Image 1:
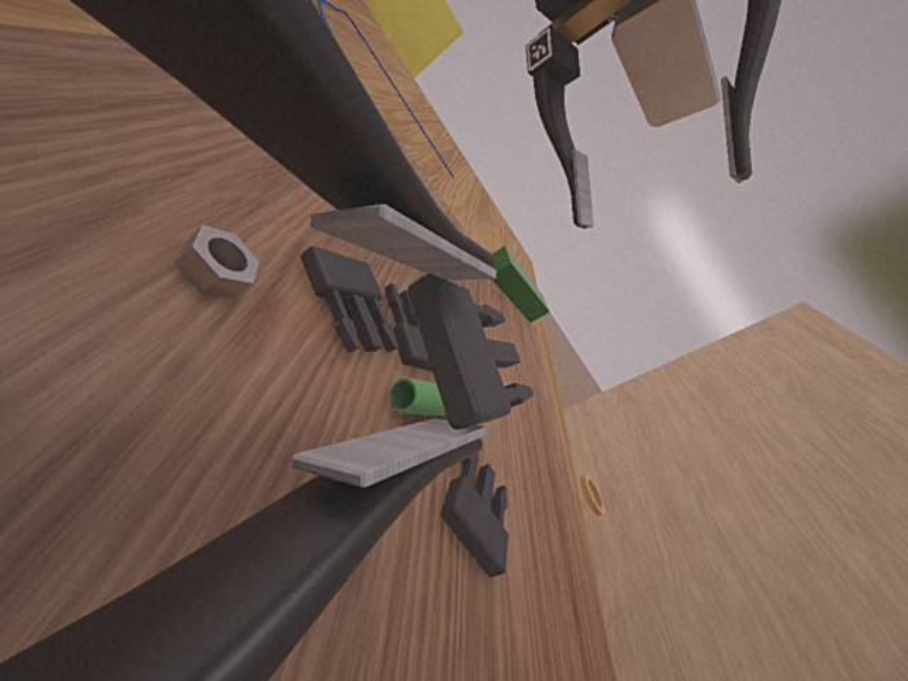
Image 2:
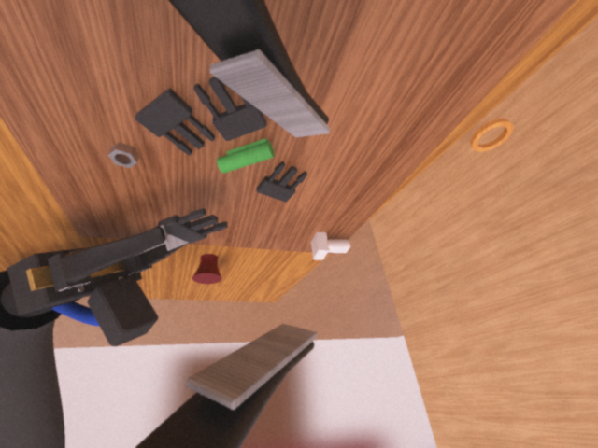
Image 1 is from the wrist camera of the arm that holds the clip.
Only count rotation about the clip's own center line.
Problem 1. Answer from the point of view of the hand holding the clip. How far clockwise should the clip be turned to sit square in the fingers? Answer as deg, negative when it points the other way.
26
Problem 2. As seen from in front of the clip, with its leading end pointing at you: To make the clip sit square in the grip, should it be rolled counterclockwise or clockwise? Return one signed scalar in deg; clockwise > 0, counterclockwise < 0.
-26
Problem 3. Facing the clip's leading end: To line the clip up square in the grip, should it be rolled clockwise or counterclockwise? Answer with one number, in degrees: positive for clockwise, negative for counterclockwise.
-26
